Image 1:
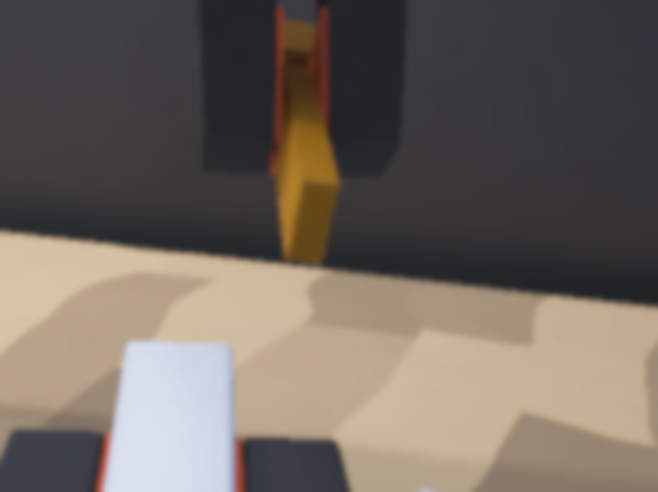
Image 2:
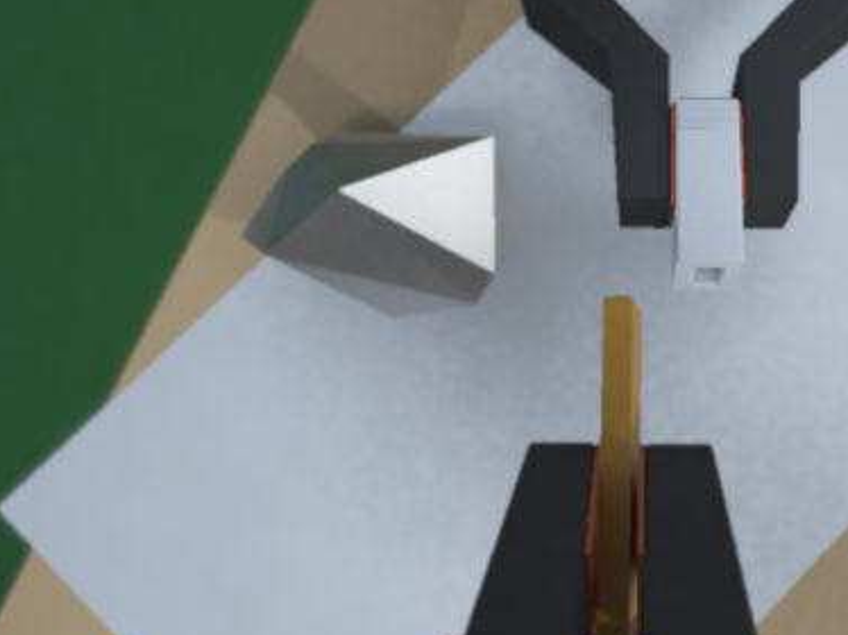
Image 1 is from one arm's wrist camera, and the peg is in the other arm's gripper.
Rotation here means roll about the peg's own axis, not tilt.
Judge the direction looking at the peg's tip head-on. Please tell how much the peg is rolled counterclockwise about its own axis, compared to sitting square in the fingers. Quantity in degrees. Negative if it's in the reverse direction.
-7

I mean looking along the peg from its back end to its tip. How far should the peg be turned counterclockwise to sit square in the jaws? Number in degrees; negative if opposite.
-7
